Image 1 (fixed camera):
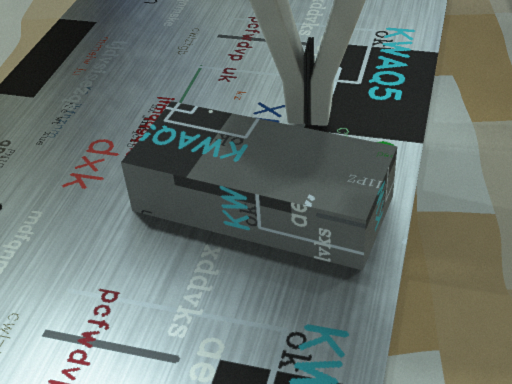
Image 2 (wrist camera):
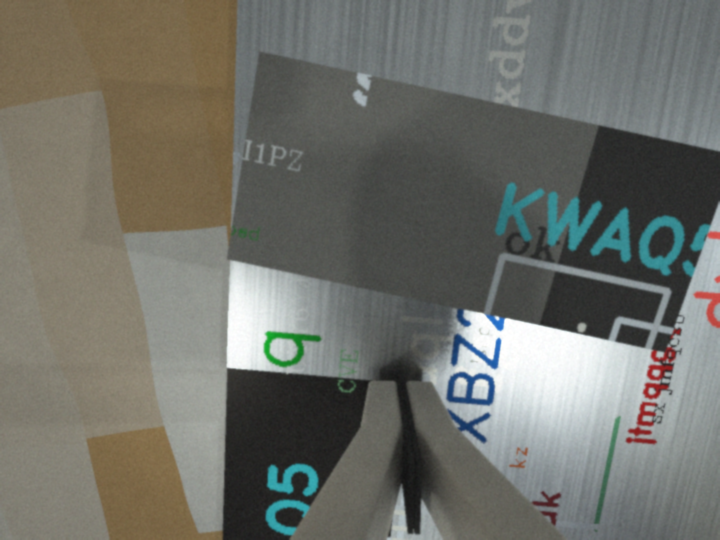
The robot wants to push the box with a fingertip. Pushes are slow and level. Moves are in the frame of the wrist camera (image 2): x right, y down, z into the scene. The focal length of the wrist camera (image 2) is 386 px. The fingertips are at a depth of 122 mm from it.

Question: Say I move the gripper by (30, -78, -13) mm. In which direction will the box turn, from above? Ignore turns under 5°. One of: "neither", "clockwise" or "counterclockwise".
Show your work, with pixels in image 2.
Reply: The push goes from (400, 407) to (511, 146).
In image 2, it goes mostly up.
The center of mass is at (457, 209). Projected to the push's height, it's at (451, 208).
The push's line passes right of the center of mass.
Pushing up, right of the center of mass, turns it counterclockwise.
Answer: counterclockwise
